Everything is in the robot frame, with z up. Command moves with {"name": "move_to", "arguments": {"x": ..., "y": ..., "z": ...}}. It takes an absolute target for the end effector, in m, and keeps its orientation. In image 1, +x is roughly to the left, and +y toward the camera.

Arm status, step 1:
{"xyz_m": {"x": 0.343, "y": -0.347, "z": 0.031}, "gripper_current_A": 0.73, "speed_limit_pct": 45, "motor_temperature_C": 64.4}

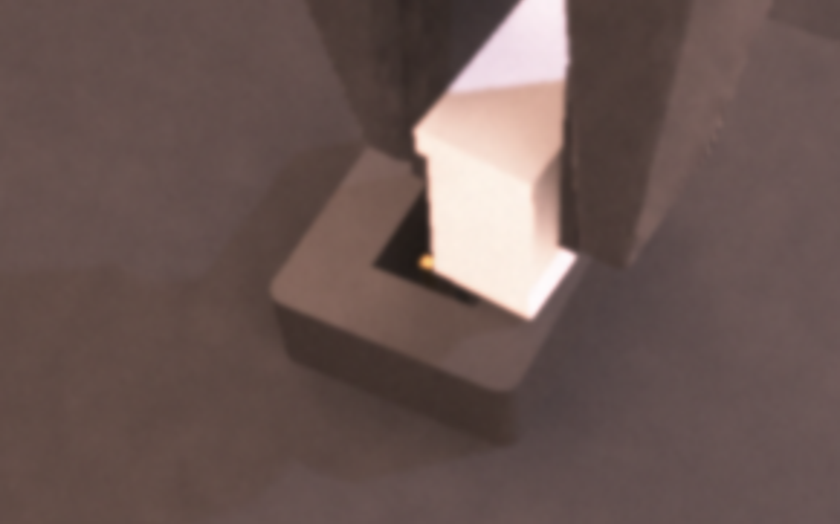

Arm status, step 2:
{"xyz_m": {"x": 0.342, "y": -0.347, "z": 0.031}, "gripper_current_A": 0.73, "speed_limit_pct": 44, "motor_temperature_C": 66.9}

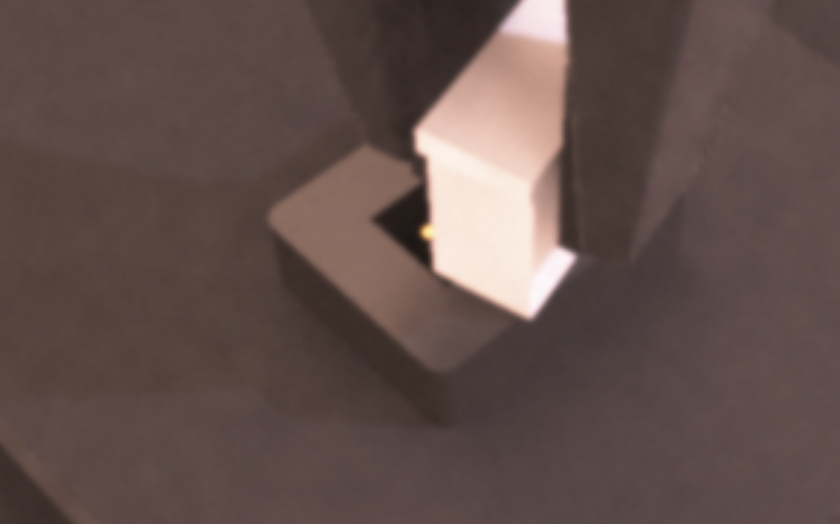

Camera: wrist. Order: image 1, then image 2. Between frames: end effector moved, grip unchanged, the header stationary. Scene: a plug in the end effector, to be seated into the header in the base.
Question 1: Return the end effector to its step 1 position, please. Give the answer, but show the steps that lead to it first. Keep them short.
Now at {"x": 0.342, "y": -0.347, "z": 0.031}
Move by {"x": 0.001, "y": 0.000, "z": 0.000}
x: 0.342 + 0.001 = 0.343
y: -0.347 + 0.000 = -0.347
z: 0.031 + 0.000 = 0.031
=> {"name": "move_to", "arguments": {"x": 0.343, "y": -0.347, "z": 0.031}}
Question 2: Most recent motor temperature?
66.9 C
